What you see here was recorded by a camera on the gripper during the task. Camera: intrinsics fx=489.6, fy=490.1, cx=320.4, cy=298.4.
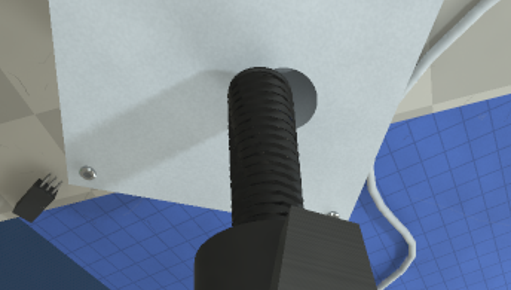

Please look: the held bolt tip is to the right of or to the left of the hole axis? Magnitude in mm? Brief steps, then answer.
Tip at (260, 92), hole at (284, 100)
Gap along the axis ≈ 4.3 mm
Pushed straight in, it lands at (260, 84)
Its miss has a component of 24.0 px to the left
Scale that way ≈ 3.94 px/mm
Offset = 24.0 / 3.94 = 6.1 mm
So: left, 6.1 mm
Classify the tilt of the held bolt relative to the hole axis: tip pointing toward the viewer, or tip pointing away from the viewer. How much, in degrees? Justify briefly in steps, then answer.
If it were straight, the held bolt would be seen about 27° from end-on
It's seen about 41° from end-on
Its back end leans 41 - 27 = 14° away from the viewer, so its tip points toward the viewer
So: toward, 14°
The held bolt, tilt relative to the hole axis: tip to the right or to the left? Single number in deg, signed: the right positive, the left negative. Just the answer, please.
-2
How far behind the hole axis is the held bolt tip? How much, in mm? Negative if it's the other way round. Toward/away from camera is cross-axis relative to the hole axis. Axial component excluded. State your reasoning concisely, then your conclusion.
Tip at (260, 92), hole at (284, 100)
Gap along the axis ≈ 4.3 mm
Pushed straight in, it lands at (260, 84)
Its miss has a component of 16.5 px toward the viewer
Scale that way ≈ 3.8 px/mm
Offset = 16.5 / 3.8 = 4.3 mm
So: -4.3
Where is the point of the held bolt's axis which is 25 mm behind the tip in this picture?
(265, 172)
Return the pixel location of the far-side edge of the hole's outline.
(284, 130)
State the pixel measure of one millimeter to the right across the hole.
3.9
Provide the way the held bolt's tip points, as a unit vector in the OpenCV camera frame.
[-0.10, -0.90, 0.43]
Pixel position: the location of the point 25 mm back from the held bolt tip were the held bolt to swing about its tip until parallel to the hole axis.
(259, 150)
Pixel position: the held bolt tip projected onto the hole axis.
(285, 109)
